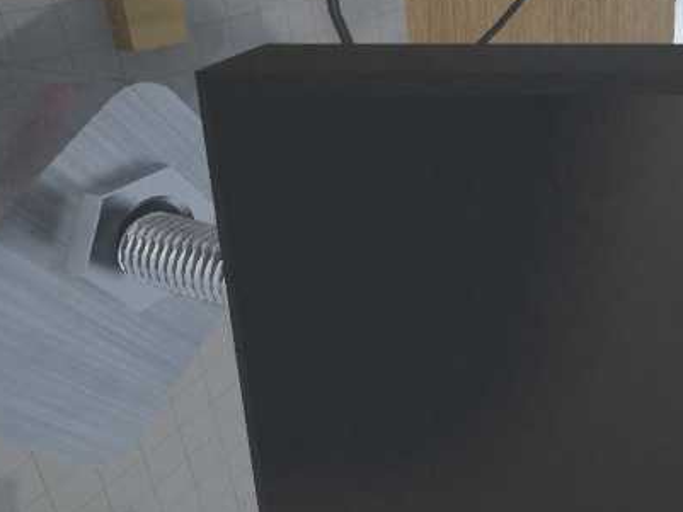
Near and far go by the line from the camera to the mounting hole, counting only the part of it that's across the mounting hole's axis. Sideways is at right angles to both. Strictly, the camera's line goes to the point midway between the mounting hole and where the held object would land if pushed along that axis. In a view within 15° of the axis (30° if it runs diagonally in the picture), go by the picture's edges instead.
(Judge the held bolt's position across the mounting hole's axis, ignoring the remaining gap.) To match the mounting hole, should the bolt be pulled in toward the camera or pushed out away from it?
Pushed out

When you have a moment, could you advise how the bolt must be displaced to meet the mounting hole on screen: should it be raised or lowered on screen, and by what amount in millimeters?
Raised, 2.0 mm

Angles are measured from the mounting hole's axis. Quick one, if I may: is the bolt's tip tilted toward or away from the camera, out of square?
Toward
